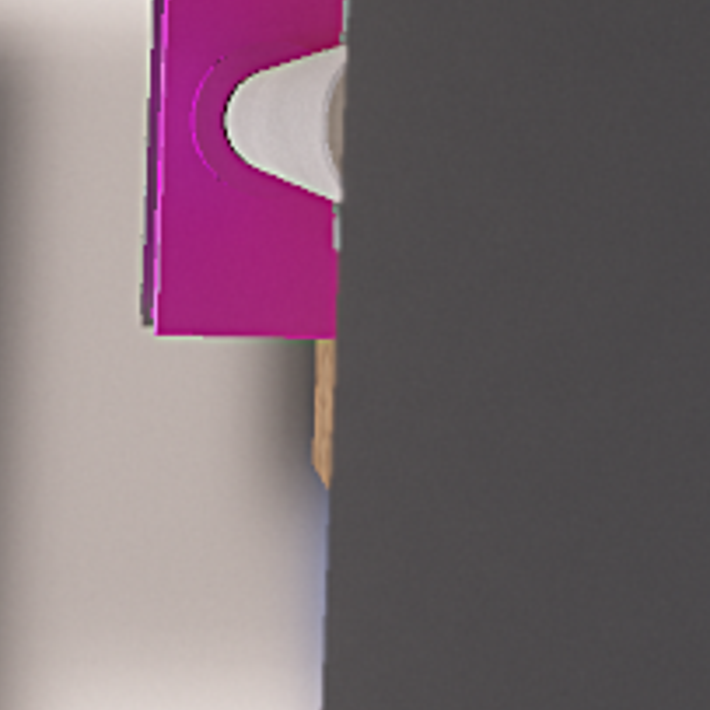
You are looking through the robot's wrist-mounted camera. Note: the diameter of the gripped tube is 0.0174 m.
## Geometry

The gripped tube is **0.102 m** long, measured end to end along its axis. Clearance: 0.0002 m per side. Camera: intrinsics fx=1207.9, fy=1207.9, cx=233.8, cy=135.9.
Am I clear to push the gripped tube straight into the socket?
Yes. It's lined up and straight, so guide it straight in.
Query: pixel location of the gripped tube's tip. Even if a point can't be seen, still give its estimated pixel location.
(277, 120)
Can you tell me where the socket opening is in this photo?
(272, 120)
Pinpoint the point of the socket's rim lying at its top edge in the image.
(272, 69)
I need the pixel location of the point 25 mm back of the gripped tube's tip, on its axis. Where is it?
(297, 121)
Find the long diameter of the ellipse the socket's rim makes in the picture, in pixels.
101 px
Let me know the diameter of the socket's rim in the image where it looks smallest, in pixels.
100 px
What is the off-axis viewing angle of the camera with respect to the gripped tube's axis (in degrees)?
7 degrees
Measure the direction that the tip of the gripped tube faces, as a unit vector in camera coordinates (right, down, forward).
[-0.09, -0.02, 1.00]
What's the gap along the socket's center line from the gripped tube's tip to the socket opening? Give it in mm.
Can't tell exactly when looking along the axis: probably 0 to 10 mm. A side view would settle it.
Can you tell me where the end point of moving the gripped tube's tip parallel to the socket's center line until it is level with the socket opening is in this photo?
(272, 120)
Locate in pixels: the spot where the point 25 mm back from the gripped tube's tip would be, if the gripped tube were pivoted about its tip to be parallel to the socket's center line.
(297, 121)
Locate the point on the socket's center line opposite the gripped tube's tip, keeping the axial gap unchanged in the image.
(277, 120)
